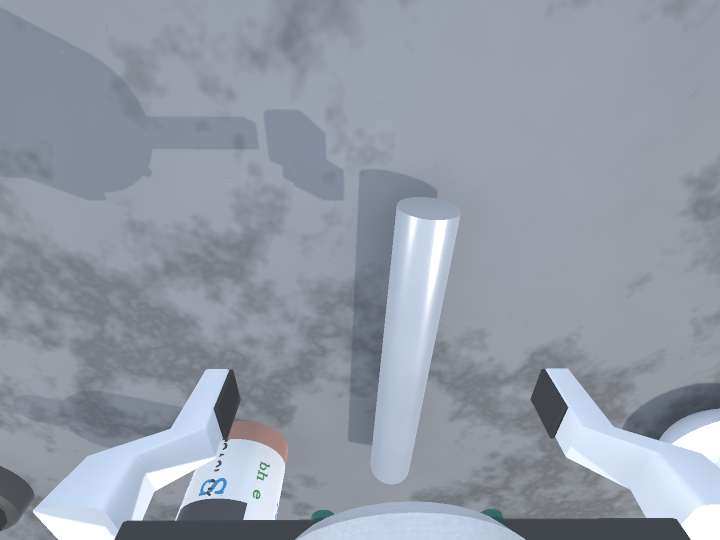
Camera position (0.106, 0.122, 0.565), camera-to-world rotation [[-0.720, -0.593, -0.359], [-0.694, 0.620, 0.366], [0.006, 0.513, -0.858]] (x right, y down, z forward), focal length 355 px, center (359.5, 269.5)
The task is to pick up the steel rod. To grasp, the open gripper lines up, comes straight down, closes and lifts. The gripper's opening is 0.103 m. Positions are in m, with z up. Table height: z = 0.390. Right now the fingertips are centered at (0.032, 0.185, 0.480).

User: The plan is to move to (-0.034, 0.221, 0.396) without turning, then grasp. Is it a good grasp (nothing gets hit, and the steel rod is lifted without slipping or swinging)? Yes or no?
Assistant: Yes

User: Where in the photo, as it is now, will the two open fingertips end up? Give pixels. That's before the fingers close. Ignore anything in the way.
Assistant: (328, 359) and (486, 358)
